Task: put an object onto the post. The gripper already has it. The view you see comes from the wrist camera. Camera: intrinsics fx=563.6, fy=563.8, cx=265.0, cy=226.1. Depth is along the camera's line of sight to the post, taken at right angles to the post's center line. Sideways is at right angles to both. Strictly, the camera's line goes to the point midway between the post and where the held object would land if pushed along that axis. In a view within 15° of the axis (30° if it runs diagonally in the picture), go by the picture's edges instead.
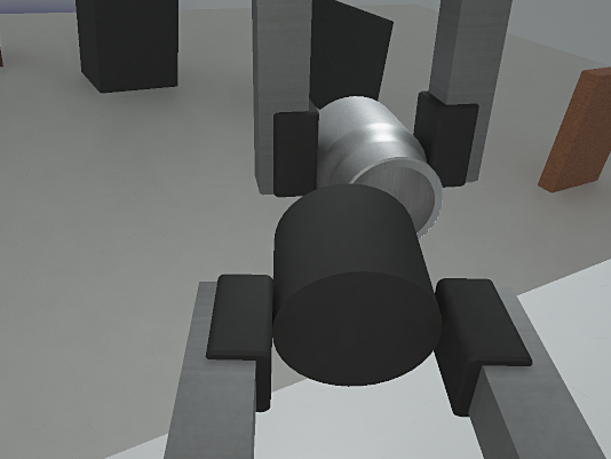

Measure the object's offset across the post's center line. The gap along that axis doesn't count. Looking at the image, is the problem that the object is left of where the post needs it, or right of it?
It's left of it.

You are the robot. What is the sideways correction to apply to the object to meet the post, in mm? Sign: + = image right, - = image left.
+12.2 mm

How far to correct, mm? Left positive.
-12.2 mm

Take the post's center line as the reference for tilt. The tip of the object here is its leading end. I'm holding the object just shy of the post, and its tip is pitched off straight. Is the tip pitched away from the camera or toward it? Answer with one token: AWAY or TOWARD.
TOWARD

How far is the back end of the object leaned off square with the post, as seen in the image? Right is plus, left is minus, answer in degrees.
-11°

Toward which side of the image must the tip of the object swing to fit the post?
Left

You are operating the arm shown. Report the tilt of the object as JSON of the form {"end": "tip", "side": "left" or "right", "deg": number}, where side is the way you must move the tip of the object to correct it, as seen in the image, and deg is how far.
{"end": "tip", "side": "left", "deg": 11}
